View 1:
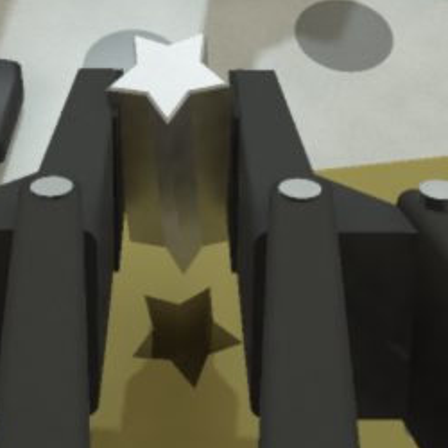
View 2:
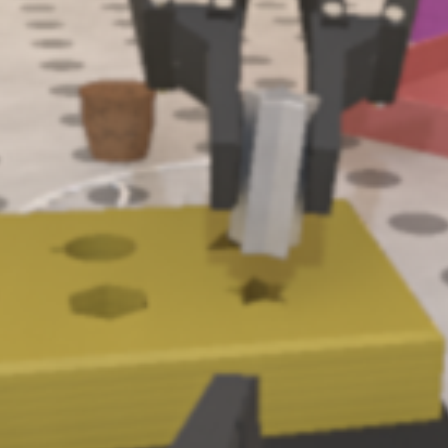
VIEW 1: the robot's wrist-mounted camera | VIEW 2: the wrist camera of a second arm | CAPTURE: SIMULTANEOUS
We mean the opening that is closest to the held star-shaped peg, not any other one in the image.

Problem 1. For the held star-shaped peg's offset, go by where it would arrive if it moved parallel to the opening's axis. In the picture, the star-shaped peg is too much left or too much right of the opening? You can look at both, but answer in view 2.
Too much right
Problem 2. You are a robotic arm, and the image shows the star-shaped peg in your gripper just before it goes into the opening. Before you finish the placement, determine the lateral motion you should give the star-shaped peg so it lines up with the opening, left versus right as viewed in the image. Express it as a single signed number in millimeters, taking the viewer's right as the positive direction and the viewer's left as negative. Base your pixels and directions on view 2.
-0.9 mm
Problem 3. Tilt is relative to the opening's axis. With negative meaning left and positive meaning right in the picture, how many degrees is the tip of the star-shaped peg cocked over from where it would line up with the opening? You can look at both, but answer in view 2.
-6°
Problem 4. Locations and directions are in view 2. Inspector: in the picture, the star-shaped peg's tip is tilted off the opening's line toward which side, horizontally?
Left
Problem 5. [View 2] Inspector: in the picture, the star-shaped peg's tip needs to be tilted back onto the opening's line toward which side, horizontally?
Right
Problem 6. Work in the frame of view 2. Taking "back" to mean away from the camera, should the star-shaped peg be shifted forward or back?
back
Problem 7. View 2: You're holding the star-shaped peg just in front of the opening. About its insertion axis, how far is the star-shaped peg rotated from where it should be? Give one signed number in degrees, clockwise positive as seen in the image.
+10°
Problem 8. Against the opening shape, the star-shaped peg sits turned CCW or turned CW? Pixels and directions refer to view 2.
CW
